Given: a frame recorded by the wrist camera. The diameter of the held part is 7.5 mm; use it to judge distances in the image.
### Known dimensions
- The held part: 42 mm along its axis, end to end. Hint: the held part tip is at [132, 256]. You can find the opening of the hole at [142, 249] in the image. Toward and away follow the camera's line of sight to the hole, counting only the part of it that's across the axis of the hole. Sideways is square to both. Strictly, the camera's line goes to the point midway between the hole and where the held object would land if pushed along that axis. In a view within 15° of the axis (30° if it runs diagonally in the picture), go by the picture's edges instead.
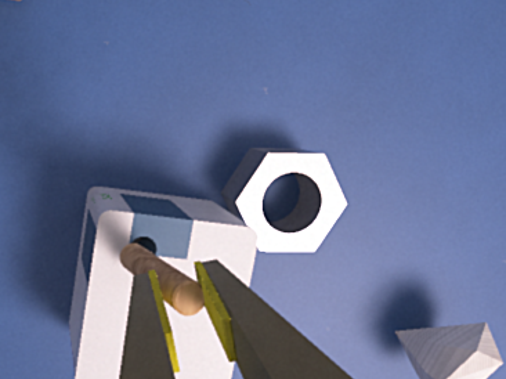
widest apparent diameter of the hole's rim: 28 px
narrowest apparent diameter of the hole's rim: 27 px
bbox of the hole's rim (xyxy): [129, 236, 156, 263]
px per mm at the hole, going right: 3.6
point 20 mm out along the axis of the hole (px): [156, 272]
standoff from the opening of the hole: 2.3 mm
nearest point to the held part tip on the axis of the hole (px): [144, 252]
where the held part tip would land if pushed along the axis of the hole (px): [130, 254]
